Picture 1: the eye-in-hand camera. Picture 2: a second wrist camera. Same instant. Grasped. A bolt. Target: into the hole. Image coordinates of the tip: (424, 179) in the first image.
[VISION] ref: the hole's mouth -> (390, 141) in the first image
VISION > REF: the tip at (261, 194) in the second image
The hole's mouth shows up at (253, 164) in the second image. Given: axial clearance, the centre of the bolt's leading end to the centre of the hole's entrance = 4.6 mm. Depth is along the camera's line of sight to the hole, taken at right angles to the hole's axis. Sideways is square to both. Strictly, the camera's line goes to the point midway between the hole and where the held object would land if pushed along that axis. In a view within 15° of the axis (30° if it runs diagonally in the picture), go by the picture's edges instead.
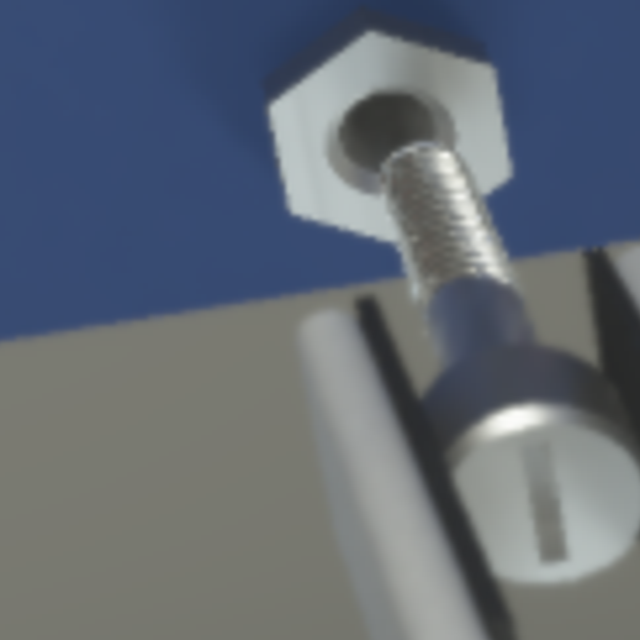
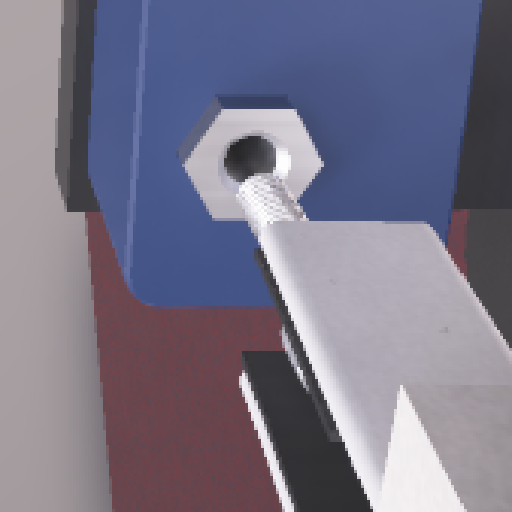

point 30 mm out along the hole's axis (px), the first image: (494, 434)
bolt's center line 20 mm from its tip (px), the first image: (496, 373)
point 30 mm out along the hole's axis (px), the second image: (344, 316)
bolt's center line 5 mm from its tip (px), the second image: (275, 217)
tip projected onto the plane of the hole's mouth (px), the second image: (250, 174)
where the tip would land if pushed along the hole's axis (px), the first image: (410, 141)

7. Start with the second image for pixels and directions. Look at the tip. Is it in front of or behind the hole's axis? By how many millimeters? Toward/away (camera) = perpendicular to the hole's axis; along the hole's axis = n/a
behind, 0.9 mm
